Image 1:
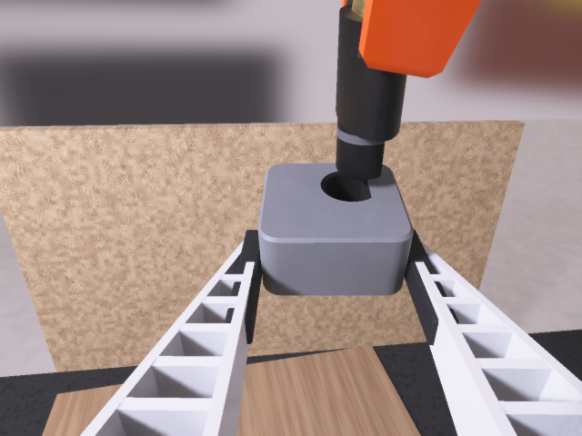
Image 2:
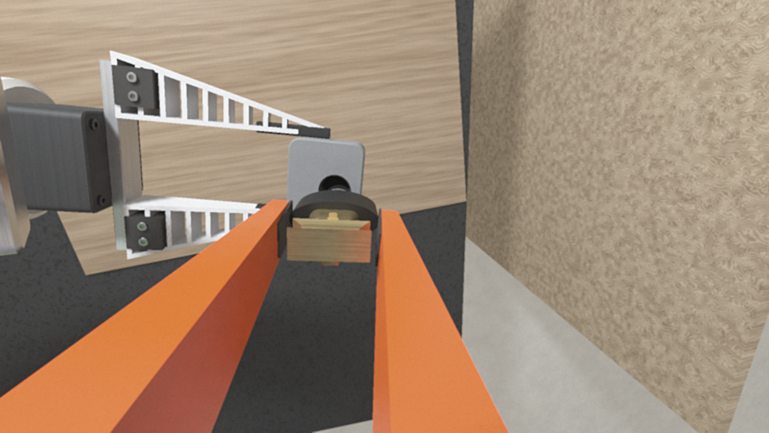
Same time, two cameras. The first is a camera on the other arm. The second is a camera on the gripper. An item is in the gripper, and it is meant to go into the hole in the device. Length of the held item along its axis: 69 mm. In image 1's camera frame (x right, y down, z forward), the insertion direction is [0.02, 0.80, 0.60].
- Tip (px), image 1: (361, 167)
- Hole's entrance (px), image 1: (350, 185)
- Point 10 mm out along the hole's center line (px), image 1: (352, 153)
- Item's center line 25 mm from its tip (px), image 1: (369, 77)
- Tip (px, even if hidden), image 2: (339, 199)
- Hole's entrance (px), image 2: (334, 191)
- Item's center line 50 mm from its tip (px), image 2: (332, 228)
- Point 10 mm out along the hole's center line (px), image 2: (332, 194)
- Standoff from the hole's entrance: 3.9 mm
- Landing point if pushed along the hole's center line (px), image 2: (339, 197)
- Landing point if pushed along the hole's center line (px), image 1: (360, 179)
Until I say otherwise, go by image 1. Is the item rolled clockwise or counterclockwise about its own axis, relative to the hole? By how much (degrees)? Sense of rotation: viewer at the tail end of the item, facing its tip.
Counterclockwise, 2.4 degrees
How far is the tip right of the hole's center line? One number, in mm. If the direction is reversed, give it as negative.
+2.8
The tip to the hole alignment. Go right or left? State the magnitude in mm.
Left, 2.8 mm
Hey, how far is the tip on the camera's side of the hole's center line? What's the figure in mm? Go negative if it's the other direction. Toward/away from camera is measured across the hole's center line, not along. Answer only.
-3.3
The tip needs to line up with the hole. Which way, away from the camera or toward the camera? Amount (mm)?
Toward, 3.3 mm
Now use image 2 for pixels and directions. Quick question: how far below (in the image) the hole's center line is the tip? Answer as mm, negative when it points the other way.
+3.6
